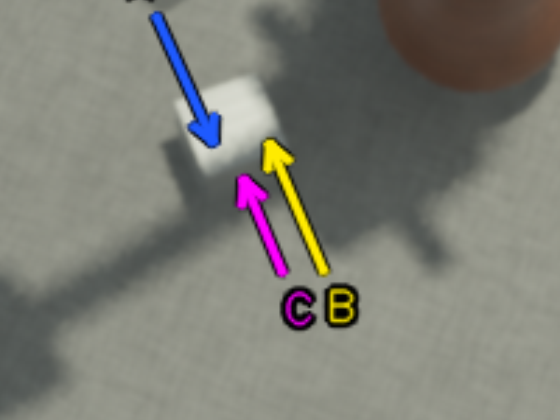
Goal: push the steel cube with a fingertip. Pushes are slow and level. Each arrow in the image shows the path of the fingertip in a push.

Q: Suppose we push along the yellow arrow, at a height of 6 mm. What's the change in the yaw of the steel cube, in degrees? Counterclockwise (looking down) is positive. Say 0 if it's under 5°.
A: 47
